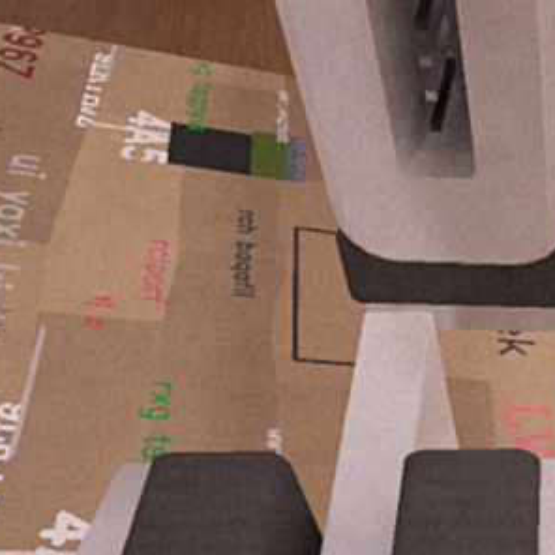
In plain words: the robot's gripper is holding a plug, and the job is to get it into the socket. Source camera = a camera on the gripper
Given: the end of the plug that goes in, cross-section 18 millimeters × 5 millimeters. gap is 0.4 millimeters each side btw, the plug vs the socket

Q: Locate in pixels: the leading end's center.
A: (417, 391)
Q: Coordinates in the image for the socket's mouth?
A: (419, 56)
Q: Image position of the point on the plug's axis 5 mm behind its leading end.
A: (411, 439)
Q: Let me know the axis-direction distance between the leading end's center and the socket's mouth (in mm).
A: 9.0 mm
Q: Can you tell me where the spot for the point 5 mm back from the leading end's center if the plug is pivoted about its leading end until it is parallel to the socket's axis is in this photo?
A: (408, 439)
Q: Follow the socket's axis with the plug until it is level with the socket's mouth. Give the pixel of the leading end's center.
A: (432, 314)
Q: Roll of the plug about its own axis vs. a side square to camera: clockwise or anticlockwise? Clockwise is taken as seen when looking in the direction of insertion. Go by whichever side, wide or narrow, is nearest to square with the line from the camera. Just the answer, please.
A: anticlockwise
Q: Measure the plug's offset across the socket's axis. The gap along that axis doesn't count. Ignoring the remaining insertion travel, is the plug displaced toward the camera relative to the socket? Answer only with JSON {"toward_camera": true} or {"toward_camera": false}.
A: {"toward_camera": false}
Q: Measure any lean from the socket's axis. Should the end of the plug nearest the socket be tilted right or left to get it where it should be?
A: right
